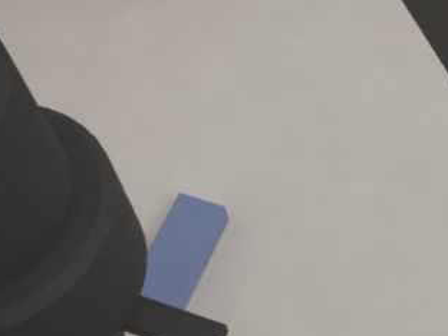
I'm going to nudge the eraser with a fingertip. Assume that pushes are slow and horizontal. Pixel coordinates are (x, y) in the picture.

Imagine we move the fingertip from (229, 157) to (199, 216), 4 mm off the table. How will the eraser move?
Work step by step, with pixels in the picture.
In the picture, it goes mostly down.
The center of mass is at (177, 258).
The push's line passes through the center of mass.
Pushing down, through the center of mass, slides it with almost no turn.
Answer: It slides along with almost no turn.
